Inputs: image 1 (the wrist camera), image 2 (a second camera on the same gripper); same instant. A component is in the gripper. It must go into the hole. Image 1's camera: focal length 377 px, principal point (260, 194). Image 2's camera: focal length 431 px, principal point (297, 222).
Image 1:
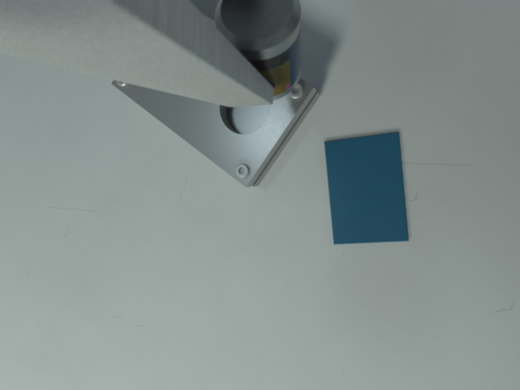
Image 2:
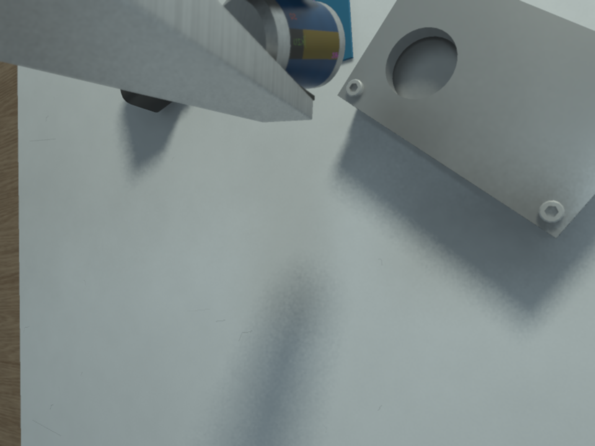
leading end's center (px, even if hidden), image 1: (266, 73)
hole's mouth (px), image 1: (244, 107)
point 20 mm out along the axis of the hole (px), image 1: (228, 98)
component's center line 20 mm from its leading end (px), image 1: (260, 35)
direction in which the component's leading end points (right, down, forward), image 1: [0.10, 0.26, 0.96]
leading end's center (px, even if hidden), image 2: (316, 46)
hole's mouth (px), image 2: (419, 63)
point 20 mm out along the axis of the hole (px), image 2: (401, 40)
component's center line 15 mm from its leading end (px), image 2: (282, 45)
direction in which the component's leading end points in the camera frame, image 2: [0.66, -0.26, 0.71]
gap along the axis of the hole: 36.1 mm
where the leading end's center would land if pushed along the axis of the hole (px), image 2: (363, 84)
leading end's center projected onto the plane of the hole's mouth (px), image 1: (289, 94)
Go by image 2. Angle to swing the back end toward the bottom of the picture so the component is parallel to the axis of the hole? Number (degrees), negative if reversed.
-18
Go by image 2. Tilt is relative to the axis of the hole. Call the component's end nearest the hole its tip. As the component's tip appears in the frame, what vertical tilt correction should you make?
Tip tilted down
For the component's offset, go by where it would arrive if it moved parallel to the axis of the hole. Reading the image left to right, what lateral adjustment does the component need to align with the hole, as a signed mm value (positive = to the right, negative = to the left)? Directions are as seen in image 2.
+21.3 mm
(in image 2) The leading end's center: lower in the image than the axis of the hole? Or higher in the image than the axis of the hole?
lower
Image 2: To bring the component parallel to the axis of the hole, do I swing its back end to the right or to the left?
right
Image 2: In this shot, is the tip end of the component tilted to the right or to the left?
It's tilted to the right.
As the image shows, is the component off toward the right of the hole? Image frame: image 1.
Yes
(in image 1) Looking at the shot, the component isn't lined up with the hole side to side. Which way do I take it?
Left
